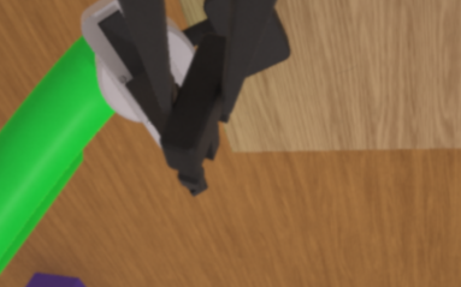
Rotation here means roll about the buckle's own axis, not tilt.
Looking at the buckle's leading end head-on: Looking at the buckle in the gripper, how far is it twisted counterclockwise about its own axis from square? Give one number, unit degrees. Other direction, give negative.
20
